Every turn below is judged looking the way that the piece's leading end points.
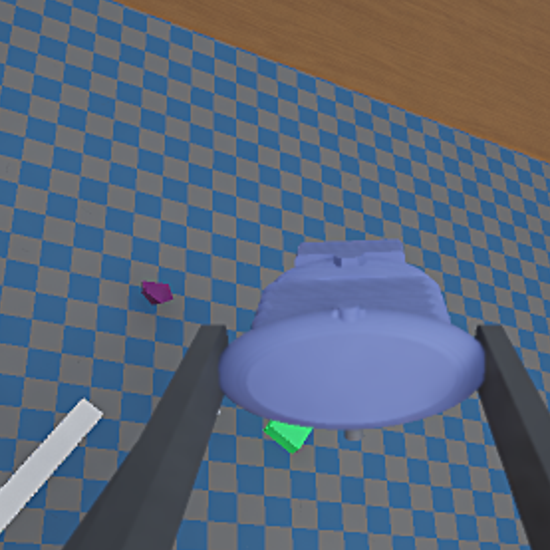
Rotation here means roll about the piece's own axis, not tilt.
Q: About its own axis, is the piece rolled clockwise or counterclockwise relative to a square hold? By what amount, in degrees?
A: 2° counterclockwise
